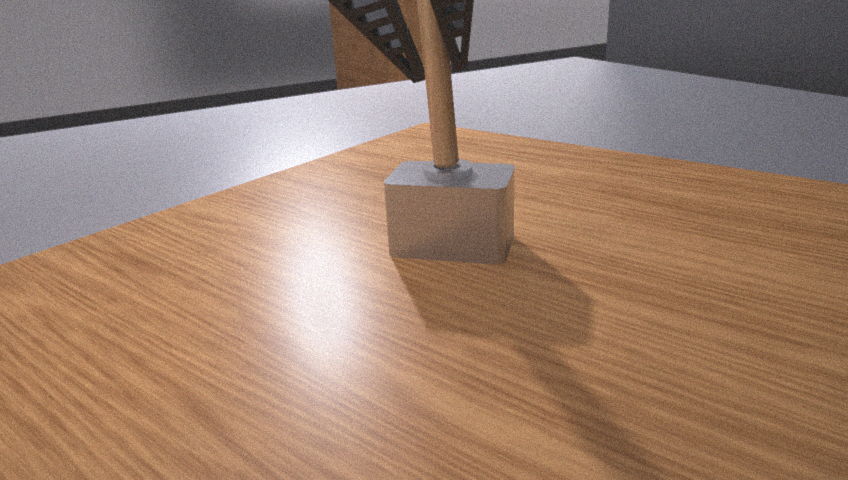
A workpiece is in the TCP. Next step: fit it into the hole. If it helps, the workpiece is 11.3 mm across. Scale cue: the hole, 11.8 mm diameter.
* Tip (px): [446, 165]
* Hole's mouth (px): [447, 165]
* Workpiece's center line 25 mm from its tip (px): [441, 109]
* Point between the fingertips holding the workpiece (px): [440, 73]
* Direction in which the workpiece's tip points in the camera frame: [0.11, 0.93, 0.35]
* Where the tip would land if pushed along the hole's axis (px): [446, 168]
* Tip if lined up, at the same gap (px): [447, 162]

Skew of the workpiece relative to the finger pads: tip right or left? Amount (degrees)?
10° left

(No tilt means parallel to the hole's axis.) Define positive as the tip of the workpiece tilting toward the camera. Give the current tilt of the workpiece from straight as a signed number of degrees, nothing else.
3

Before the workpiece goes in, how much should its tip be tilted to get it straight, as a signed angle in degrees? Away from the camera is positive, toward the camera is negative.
+3°

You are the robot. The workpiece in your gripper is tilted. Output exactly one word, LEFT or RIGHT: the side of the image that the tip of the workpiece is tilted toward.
RIGHT

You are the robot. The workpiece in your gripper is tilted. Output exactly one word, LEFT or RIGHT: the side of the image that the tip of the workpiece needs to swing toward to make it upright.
LEFT

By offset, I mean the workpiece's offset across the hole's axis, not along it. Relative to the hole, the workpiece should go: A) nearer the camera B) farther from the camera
B

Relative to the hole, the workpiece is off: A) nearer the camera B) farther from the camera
A
